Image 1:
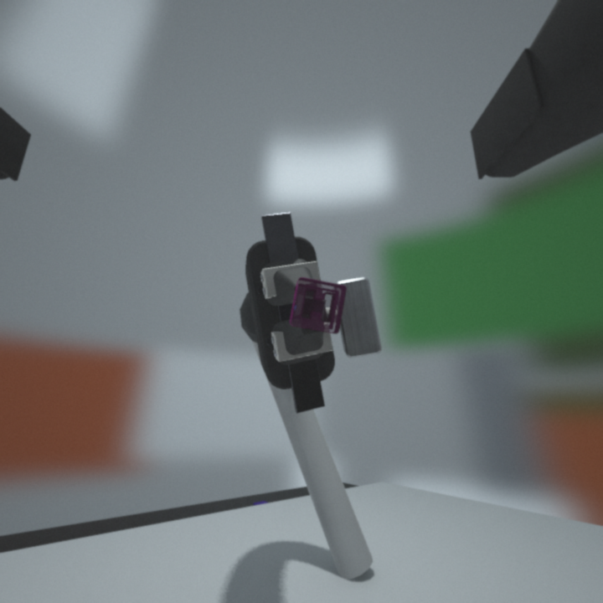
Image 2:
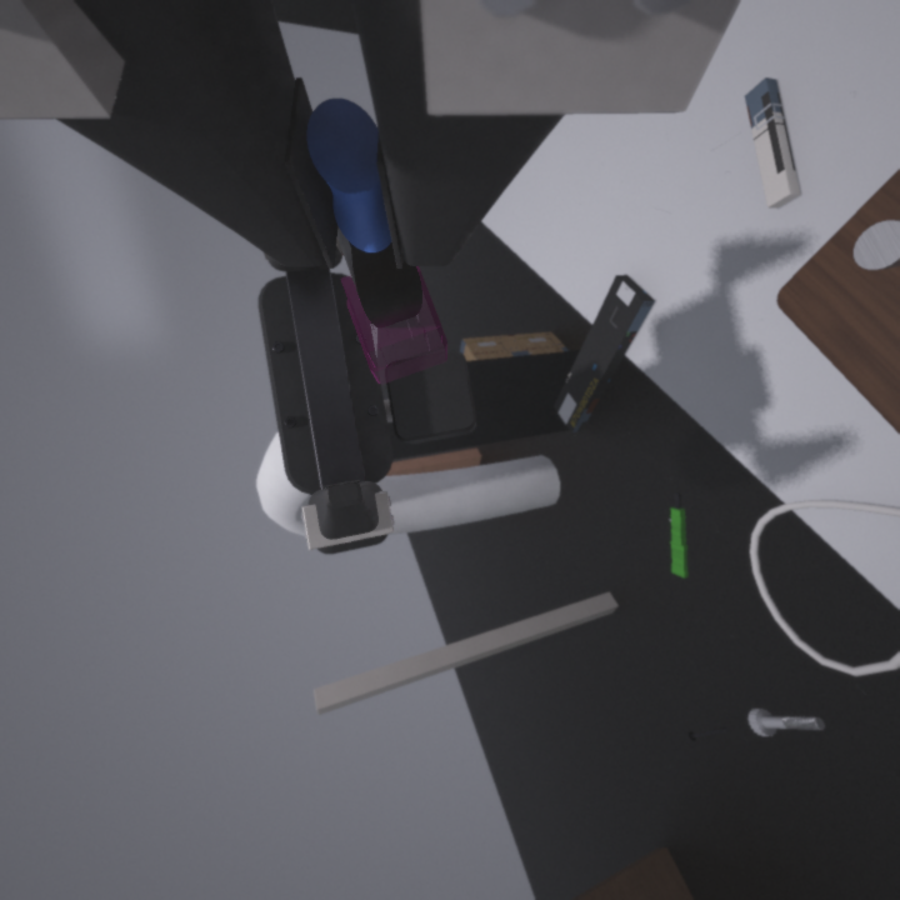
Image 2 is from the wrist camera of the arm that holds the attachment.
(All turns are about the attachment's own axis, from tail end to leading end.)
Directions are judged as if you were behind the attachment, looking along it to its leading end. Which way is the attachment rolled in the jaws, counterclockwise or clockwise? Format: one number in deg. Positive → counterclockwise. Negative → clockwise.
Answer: +21

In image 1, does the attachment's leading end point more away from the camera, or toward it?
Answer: Toward

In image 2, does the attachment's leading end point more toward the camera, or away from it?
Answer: Away
